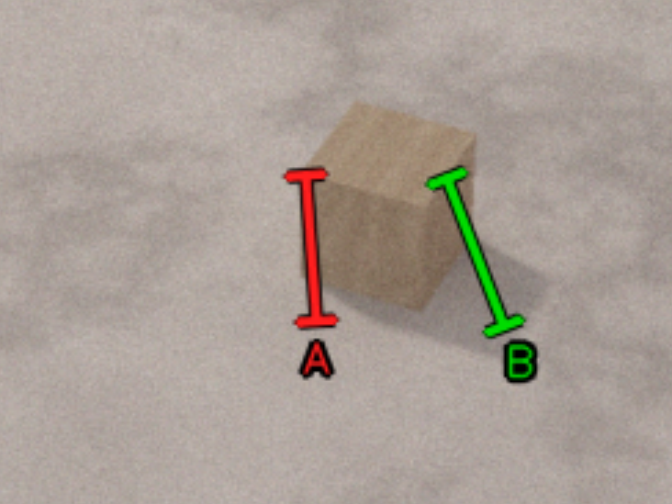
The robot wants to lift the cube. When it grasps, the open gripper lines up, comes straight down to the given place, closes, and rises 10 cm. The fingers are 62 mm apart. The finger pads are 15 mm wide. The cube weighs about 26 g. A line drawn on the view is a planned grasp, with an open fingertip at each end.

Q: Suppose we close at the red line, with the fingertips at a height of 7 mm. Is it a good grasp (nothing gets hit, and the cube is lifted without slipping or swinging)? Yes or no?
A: No
